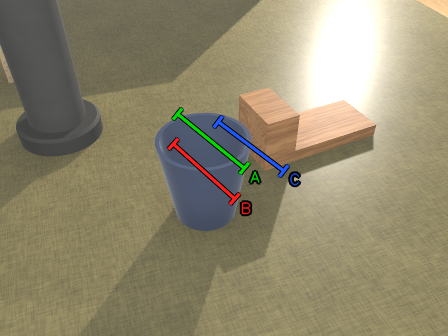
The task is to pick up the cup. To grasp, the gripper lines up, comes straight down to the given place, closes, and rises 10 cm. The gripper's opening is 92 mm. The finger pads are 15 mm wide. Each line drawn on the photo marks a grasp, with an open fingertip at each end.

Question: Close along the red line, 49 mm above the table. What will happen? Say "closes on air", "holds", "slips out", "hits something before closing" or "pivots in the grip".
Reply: holds
